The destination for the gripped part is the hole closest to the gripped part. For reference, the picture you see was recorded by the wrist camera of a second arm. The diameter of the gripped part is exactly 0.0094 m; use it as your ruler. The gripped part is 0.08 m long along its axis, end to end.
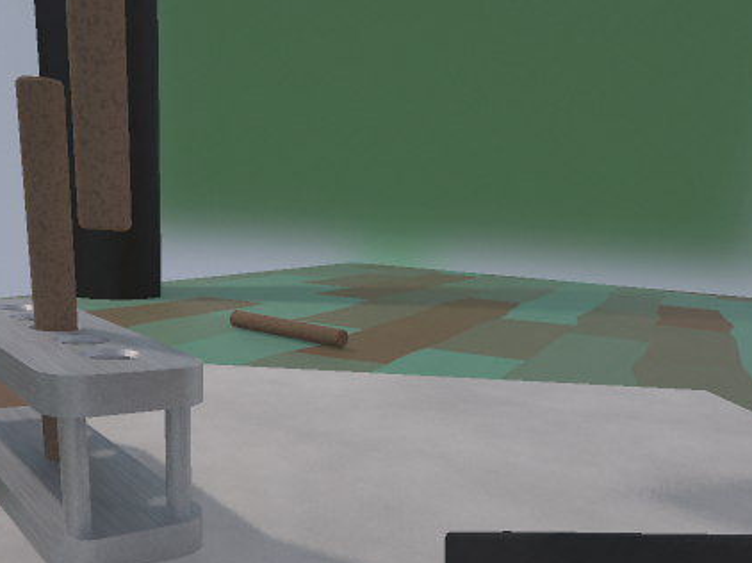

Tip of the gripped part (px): [105, 228]
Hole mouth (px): [111, 354]
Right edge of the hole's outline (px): [136, 354]
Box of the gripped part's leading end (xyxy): [82, 227, 127, 230]
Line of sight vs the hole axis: 79°
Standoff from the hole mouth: 23 mm
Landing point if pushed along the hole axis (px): [110, 354]
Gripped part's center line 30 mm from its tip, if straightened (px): [97, 35]
